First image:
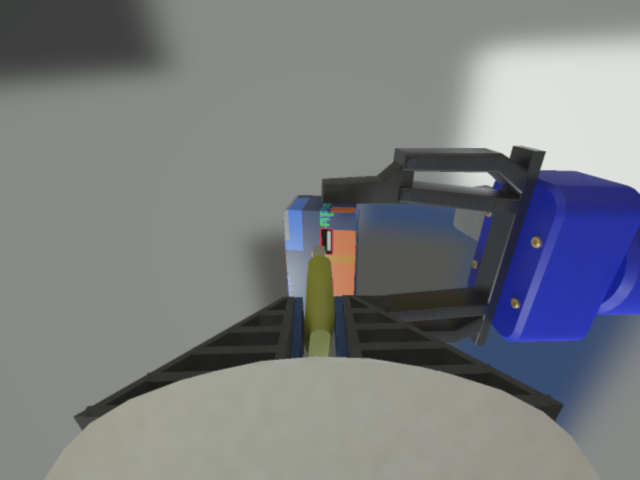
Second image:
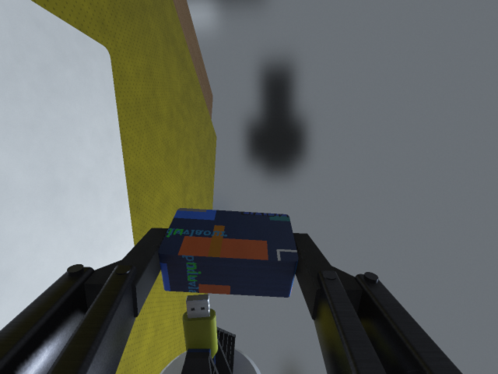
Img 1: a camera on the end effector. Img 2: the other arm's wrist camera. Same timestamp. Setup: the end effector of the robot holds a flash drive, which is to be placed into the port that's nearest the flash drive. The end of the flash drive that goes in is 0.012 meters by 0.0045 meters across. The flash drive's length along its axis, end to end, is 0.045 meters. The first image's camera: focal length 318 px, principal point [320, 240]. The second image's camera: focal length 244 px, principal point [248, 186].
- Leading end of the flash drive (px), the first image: [318, 258]
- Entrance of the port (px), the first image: [326, 241]
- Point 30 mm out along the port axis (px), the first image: [314, 275]
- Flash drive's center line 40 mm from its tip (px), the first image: [319, 333]
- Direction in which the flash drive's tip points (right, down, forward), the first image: [-0.01, -0.48, 0.88]
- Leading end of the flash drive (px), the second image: [197, 297]
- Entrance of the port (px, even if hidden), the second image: [200, 269]
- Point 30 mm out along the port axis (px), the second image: [202, 307]
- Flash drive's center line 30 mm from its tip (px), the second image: [201, 338]
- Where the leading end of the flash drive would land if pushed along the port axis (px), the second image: [195, 269]
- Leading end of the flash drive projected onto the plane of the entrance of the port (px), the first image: [326, 236]

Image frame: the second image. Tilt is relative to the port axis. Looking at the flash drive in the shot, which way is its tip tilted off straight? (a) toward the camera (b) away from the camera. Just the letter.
b

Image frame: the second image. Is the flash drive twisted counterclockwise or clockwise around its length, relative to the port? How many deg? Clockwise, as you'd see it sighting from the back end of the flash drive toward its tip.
Clockwise, 6°

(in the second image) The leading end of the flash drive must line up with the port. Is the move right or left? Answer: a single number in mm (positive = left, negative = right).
-2.5

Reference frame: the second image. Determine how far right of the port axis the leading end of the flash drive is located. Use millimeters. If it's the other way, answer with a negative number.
-2.5

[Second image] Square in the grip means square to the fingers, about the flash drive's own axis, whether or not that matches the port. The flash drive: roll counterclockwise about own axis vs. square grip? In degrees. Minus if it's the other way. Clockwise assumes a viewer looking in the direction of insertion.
-6

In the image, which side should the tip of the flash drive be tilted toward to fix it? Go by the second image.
Right
